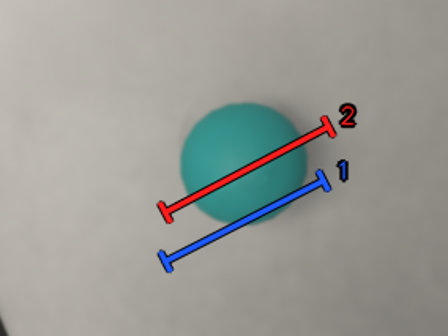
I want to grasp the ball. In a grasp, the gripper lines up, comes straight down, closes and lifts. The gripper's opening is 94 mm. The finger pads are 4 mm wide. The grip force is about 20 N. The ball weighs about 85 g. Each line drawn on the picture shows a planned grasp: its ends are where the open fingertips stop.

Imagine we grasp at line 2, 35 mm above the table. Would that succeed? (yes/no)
yes
